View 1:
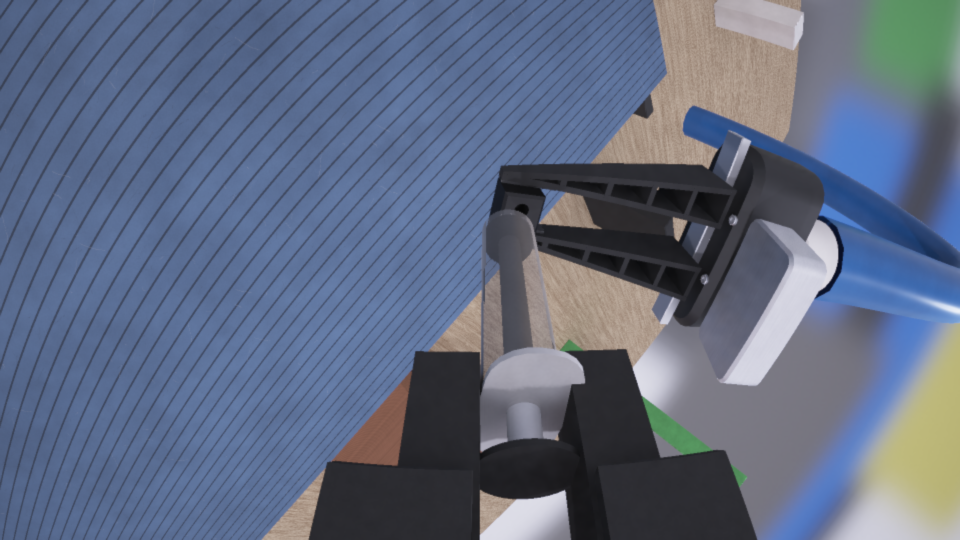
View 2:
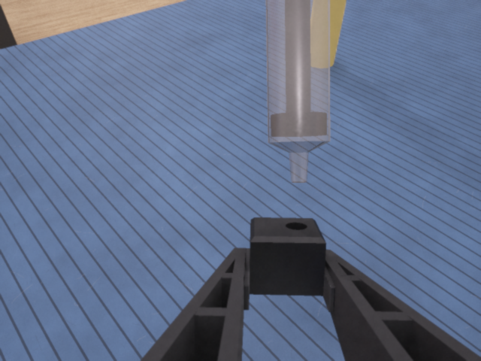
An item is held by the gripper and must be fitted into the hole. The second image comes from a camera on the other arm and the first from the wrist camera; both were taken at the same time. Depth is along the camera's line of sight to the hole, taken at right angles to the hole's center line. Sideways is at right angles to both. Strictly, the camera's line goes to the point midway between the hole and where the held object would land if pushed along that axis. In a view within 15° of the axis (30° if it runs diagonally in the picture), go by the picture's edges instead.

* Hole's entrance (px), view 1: x=521, y=210
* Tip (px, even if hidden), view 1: x=506, y=217
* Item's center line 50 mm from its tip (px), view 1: x=514, y=302
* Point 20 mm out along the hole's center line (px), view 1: x=534, y=235
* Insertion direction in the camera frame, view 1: [-0.16, -0.56, 0.81]
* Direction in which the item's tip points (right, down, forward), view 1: [0.00, -0.56, 0.83]
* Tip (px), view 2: x=298, y=182
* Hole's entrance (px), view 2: x=296, y=226
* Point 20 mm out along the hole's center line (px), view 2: x=299, y=154
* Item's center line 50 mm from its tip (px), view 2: x=297, y=5
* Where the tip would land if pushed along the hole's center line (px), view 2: x=297, y=215
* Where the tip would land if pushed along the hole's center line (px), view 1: x=501, y=204
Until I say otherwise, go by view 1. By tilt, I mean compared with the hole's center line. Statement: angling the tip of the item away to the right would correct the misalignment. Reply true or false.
false
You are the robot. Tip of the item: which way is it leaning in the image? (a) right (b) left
a
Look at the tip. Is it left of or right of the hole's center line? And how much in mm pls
Left, 6.2 mm
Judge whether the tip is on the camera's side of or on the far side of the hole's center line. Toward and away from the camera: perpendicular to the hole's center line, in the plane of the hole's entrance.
Camera's side
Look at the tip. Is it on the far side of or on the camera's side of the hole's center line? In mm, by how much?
Camera's side, 6.2 mm
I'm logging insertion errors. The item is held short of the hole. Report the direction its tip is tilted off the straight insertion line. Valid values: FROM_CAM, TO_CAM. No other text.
FROM_CAM
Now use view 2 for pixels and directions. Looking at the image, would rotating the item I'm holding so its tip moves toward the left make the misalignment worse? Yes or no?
No
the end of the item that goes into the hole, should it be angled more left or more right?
left
